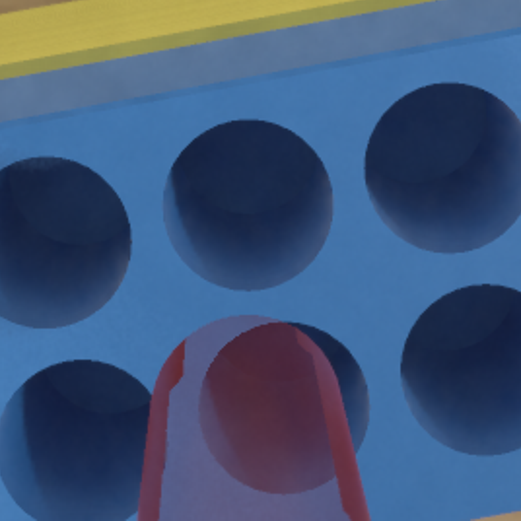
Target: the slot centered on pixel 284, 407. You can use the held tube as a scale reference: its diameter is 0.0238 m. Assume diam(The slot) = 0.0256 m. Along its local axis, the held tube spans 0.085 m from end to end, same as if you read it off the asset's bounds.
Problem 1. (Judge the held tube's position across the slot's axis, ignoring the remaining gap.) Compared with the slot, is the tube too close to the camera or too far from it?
Too close
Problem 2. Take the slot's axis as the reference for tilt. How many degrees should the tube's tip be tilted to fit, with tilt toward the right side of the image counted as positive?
1.7°
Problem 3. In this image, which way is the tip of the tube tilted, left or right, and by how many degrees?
Left, 1.7 degrees
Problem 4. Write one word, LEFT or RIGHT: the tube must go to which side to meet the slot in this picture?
RIGHT
